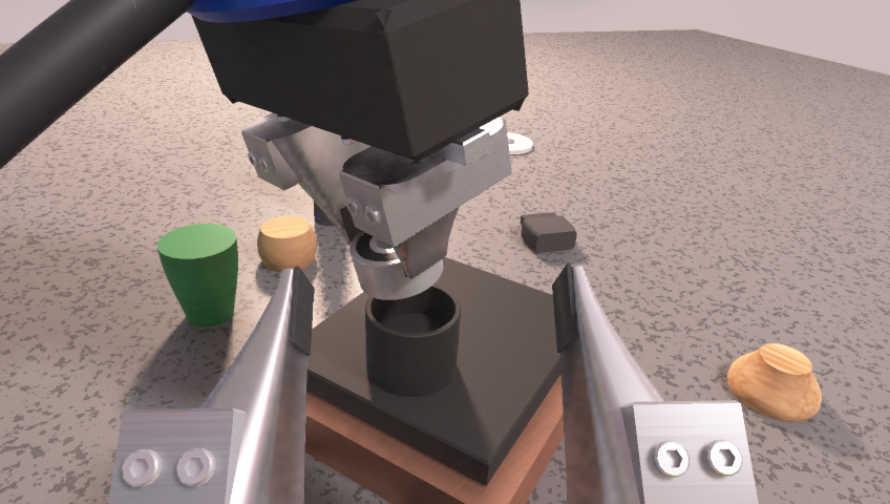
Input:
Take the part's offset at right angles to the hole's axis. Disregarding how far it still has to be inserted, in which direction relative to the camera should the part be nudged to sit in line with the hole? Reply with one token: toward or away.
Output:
toward
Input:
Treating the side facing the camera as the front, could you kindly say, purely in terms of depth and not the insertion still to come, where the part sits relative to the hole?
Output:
Behind it
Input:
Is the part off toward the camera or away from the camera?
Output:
away from the camera
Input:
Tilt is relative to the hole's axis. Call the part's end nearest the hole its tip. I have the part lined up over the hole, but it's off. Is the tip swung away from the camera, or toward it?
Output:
Away from the camera.
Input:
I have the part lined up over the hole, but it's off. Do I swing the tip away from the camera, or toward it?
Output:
Toward the camera.
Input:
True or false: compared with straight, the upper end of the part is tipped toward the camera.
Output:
True
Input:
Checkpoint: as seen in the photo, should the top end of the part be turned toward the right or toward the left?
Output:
right
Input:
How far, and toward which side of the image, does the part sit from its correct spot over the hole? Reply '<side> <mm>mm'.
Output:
left 4.4mm
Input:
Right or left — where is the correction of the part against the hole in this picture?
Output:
Right
